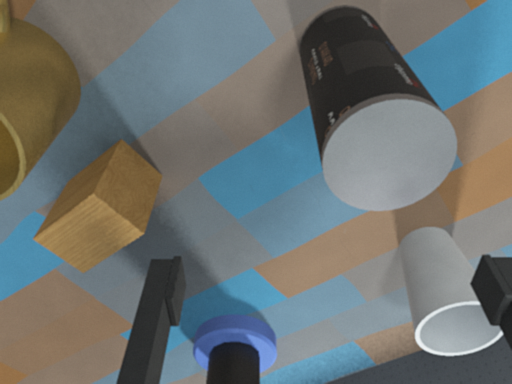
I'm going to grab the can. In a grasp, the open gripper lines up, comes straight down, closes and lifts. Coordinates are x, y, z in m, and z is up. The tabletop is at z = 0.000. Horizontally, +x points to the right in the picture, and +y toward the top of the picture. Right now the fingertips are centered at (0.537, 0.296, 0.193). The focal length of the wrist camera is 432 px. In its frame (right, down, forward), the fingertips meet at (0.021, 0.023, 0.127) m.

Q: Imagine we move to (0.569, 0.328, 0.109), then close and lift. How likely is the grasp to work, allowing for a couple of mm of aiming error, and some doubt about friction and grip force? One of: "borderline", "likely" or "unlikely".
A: unlikely

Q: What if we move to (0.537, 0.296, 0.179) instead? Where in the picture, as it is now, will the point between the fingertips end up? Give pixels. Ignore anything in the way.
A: (323, 235)

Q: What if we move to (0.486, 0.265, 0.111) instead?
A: (197, 187)

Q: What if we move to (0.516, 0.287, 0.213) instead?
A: (253, 345)

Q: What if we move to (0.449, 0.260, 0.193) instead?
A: (61, 338)
